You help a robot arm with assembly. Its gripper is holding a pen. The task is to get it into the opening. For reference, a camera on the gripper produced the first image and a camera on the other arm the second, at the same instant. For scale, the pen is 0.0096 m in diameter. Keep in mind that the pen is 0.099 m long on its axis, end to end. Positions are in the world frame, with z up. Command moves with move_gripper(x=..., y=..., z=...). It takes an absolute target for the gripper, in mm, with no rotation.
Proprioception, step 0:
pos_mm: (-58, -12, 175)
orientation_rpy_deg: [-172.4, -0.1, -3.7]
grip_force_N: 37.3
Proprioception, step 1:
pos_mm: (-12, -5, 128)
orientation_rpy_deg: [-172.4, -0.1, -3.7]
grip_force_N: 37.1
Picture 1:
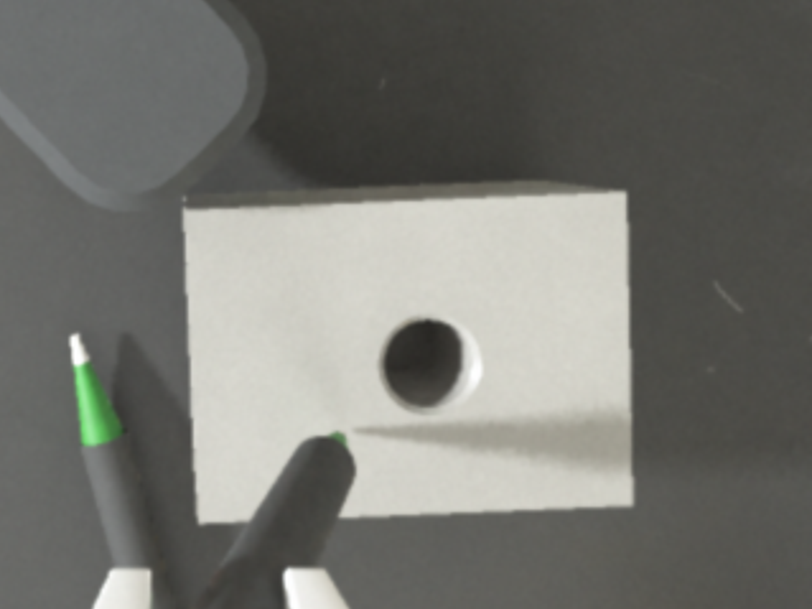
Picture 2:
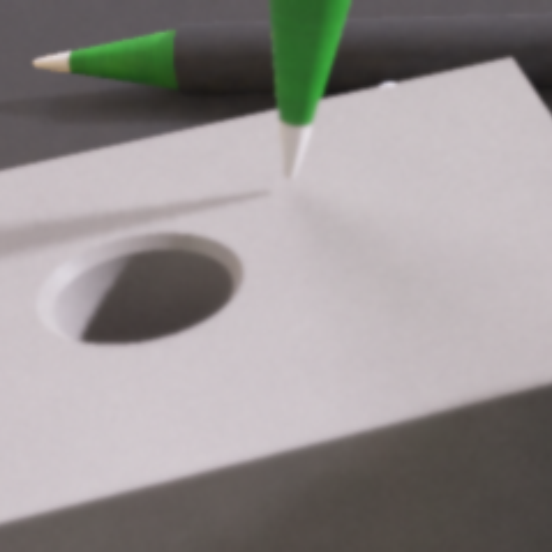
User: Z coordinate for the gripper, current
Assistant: 128
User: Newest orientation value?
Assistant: [-172.4, -0.1, -3.7]
